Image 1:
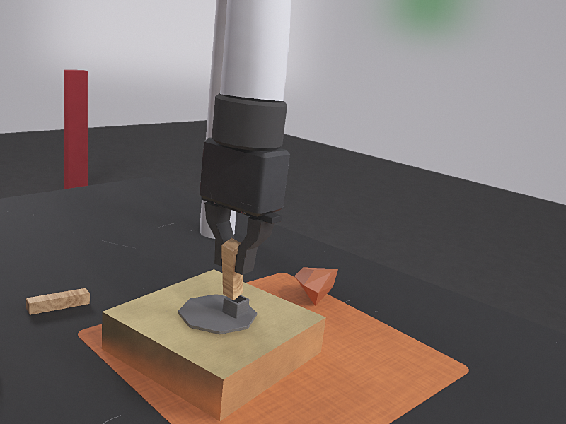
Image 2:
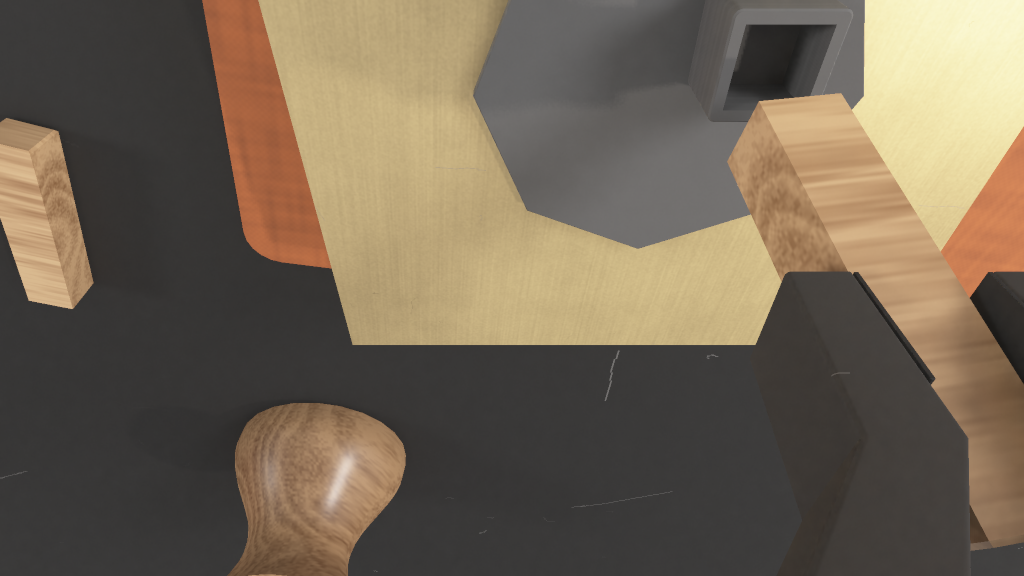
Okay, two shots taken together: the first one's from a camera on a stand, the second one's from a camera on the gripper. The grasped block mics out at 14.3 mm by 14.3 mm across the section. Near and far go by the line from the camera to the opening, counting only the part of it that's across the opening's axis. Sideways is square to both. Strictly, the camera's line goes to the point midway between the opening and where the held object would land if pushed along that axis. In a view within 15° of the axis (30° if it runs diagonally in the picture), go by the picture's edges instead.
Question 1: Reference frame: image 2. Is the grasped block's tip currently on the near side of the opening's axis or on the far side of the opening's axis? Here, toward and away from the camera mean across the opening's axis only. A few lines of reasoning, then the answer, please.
Image 2: leading end at (779, 126), opening at (776, 69)
Image 1: leading end at (232, 293), opening at (236, 298)
Let g be the gap along the axis, d the offset away from image 2's camera, and s the offset to the right in image 2
s ≈ -5.1 mm
In image 2 it looks 7.8 mm out along the axis: 0.53 g + 0.85 d + 0.03 s = 7.8
In image 1 it looks 4.3 mm out along the axis: 0.9 g - 0.44 d + 0.07 s = 4.3
Solving: g = 7.5 mm, d = 4.7 mm
So: Far side

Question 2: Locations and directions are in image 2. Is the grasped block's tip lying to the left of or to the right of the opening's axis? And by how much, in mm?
Left, 5.1 mm

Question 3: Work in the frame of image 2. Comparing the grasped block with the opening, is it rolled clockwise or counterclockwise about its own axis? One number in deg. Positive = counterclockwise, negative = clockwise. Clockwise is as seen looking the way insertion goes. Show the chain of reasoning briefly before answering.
Across its leading end, its midline runs from (744, 129) to (813, 122)
Matched to the opening, that would run from (744, 129) to (813, 122)
So it's rolled about 0°
So: 0

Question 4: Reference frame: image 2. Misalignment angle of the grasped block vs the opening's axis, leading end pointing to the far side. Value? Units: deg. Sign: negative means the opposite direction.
-19
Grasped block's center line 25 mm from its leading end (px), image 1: (232, 276)
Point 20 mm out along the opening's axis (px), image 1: (238, 280)
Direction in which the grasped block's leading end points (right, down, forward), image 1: [-0.04, 0.79, 0.61]
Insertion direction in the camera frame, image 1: [-0.11, 0.95, 0.30]
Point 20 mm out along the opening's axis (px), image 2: (822, 122)
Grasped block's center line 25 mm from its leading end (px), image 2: (842, 244)
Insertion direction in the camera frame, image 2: [0.00, -0.68, 0.73]
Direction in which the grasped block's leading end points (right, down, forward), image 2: [-0.16, -0.86, 0.48]
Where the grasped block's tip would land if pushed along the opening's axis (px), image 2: (765, 107)
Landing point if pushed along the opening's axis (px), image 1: (232, 300)
